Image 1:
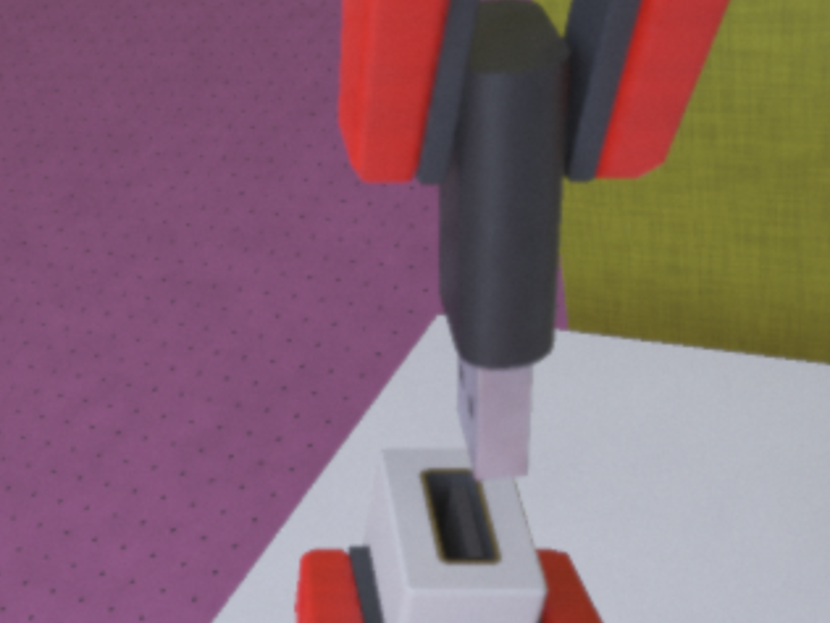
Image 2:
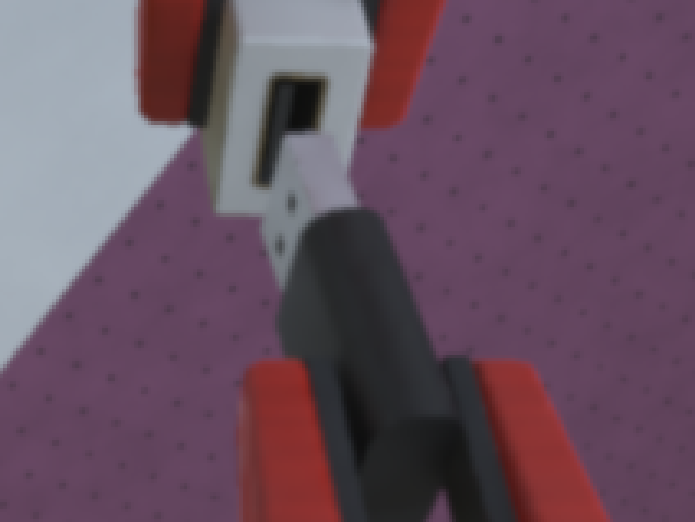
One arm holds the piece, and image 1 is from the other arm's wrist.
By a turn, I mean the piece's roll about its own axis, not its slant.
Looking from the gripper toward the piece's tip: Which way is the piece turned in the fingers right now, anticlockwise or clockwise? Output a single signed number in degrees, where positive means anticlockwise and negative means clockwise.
-4.2
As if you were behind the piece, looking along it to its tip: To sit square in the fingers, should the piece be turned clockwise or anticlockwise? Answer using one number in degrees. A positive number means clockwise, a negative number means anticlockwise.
-4.2
